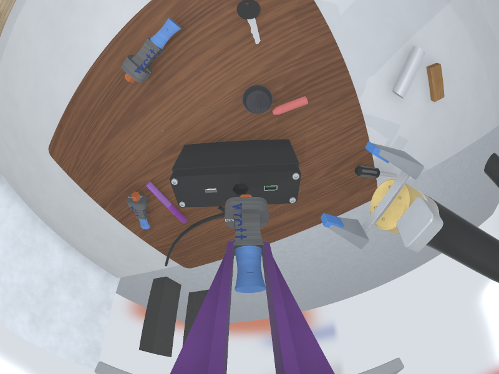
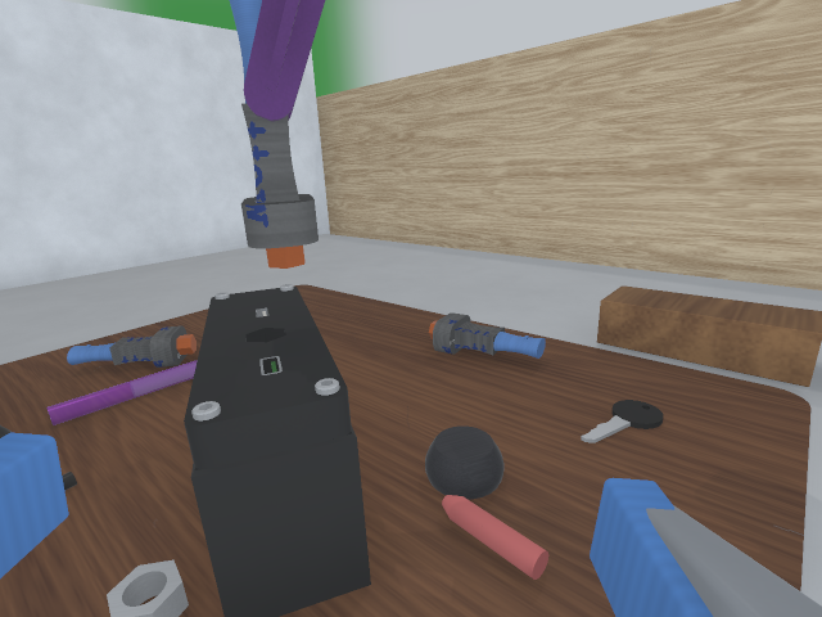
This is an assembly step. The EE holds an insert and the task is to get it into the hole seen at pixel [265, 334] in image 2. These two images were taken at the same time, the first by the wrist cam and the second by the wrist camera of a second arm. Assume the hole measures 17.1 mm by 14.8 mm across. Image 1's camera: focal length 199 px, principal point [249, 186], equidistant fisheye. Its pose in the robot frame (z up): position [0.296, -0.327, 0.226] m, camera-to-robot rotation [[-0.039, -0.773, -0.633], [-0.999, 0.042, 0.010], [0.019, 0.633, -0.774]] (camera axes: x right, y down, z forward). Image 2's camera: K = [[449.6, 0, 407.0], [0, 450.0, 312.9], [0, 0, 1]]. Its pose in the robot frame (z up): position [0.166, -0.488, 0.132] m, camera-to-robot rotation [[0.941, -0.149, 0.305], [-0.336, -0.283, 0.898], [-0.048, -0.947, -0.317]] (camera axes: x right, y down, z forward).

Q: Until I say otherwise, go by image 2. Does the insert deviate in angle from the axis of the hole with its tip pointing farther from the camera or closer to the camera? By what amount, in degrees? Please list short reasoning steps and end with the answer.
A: If it were straight, the insert would be seen about 79° from end-on
It's seen about 77° from end-on
Its tail end leans 79 - 77 = 2° closer to the camera, so its tip points farther from the camera
Answer: 2° farther
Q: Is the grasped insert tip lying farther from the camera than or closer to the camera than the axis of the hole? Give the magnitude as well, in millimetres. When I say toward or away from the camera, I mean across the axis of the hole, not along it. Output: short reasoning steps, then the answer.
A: Image 2: tip at [287, 264], hole at [265, 334]
Image 1: tip at [245, 199], hole at [240, 189]
Let g be the gap along the axis, d the offset away from image 2's camera, and s the offset to the right in image 2
s ≈ 11.3 mm
In image 2 it looks 24.2 mm out along the axis: 0.94 g + 0.33 d - 0.01 s = 24.2
In image 1 it looks 4.8 mm across the axis (right is positive): -1.0 d - 0.05 s = 4.8
Solving: g = 27.7 mm, d = -5.4 mm
Answer: 5.4 mm closer
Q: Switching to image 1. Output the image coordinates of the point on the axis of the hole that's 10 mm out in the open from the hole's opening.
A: [240, 195]
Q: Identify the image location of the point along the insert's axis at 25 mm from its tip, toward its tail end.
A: [246, 221]
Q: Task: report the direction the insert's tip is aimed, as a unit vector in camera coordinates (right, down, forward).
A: [-0.05, -0.63, 0.77]
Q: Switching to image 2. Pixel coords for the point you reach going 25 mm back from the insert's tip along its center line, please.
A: [277, 193]
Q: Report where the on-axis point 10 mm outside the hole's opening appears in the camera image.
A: [261, 310]
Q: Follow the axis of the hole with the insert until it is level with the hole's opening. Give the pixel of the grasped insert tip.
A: [296, 334]
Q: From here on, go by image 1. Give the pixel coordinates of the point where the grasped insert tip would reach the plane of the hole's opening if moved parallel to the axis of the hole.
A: [245, 180]
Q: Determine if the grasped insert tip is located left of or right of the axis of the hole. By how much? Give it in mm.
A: 5.0 mm right
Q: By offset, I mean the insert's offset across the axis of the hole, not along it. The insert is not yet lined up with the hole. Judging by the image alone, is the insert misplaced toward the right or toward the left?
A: Toward the right
